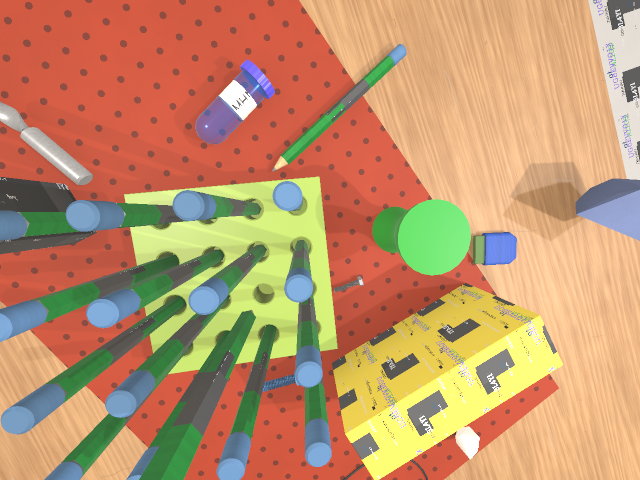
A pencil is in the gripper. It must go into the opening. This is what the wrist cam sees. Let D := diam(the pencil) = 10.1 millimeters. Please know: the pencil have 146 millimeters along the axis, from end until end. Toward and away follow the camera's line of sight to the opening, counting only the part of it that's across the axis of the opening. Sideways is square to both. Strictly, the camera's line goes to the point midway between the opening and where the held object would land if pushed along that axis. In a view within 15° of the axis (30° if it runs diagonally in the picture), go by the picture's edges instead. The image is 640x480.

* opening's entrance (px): (263, 294)
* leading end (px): (251, 310)
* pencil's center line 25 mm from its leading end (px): (243, 326)
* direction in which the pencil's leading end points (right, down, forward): [-0.11, -0.10, 0.99]
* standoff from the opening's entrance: 38.0 mm
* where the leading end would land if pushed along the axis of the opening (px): (260, 293)
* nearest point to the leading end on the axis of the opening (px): (255, 311)
